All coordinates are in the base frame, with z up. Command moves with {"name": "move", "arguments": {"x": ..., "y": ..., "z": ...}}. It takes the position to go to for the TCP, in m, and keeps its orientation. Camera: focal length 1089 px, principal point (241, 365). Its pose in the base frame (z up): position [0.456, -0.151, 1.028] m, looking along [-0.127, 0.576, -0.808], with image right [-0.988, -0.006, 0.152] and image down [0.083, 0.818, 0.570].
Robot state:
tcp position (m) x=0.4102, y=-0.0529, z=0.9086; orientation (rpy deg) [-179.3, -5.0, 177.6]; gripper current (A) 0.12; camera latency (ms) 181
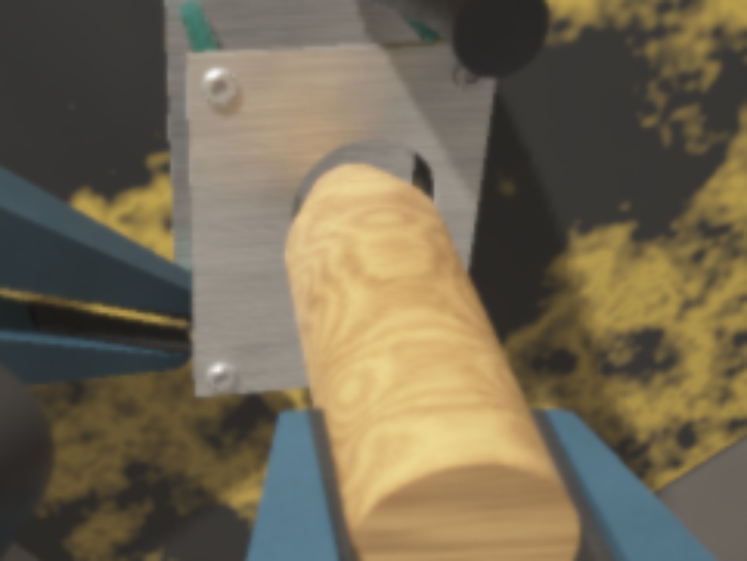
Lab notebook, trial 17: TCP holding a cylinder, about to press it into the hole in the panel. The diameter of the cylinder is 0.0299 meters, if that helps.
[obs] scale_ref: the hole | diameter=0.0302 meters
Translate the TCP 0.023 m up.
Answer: {"name": "move", "arguments": {"x": 0.4102, "y": -0.0529, "z": 0.9316}}
